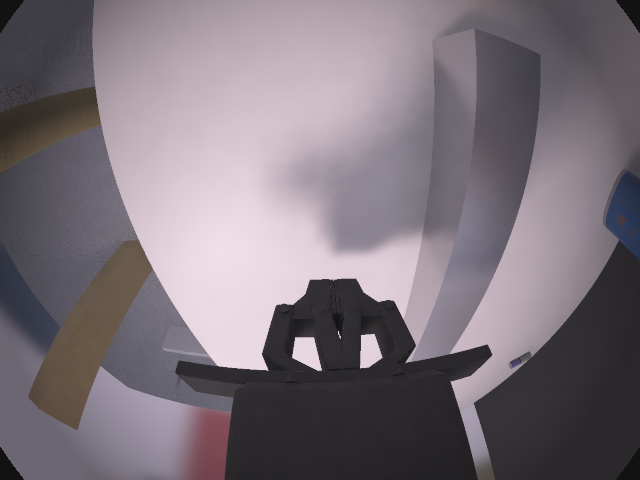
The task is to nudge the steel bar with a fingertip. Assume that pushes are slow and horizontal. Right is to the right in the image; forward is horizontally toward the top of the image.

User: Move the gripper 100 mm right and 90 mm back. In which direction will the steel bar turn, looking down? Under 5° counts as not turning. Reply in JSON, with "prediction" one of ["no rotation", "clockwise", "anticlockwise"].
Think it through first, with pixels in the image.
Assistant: The push goes from [332, 289] to [443, 351].
In the image, it goes mostly right.
The center of mass is at [456, 262]. Projected to the push's height, it's at [460, 267].
The push's line passes below the center of mass.
Pushing right, below the center of mass, turns it counterclockwise.
Answer: {"prediction": "anticlockwise"}

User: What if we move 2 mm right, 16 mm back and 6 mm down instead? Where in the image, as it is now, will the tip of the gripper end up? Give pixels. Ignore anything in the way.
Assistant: [334, 301]

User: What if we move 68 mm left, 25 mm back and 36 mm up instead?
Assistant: [201, 371]

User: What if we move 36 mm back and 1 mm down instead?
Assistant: [330, 329]
